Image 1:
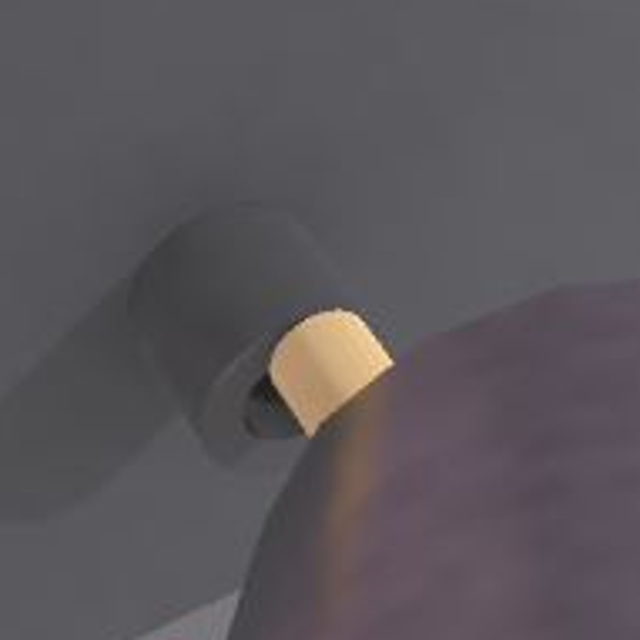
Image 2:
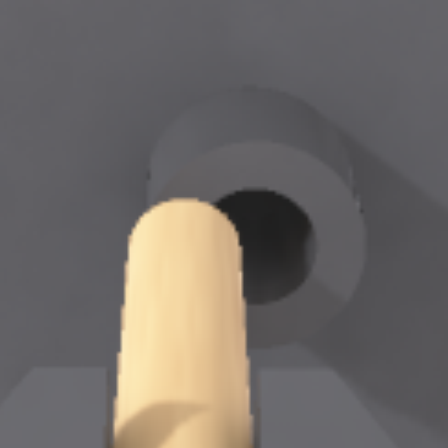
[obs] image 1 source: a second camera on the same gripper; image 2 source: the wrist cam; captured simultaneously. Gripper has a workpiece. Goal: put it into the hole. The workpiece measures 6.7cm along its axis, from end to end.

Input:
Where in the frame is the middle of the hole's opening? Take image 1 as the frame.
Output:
(296, 396)
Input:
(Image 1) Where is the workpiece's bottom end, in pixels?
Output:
(313, 346)
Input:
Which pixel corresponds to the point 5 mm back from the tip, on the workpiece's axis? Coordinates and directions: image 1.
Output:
(346, 392)
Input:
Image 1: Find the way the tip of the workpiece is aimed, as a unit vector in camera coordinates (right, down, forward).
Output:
[-0.52, -0.72, 0.45]
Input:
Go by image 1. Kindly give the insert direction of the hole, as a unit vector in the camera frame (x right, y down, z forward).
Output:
[-0.52, -0.72, 0.45]
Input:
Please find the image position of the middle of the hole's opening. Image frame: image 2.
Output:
(255, 247)
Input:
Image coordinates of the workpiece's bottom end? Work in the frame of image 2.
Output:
(184, 248)
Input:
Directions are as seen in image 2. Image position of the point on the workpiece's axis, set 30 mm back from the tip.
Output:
(182, 438)
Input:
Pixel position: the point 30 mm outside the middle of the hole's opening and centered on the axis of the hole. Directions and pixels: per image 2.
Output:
(270, 437)
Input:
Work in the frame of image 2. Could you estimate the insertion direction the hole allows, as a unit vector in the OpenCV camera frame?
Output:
[0.00, -0.48, 0.88]
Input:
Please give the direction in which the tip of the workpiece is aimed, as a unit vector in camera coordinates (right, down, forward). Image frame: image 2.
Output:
[0.00, -0.48, 0.88]
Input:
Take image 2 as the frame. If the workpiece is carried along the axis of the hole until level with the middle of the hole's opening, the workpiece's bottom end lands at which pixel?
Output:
(184, 247)
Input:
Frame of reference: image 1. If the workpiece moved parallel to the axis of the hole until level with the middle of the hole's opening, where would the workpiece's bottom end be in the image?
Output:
(312, 344)
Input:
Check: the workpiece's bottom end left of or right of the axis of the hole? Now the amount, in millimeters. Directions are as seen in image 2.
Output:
left, 4.8 mm
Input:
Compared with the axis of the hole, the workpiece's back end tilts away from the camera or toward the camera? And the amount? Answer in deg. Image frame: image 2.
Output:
0°
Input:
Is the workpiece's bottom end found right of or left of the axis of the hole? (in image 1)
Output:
right
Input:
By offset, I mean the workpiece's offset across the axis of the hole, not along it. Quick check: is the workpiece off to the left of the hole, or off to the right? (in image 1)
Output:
It's off to the right.
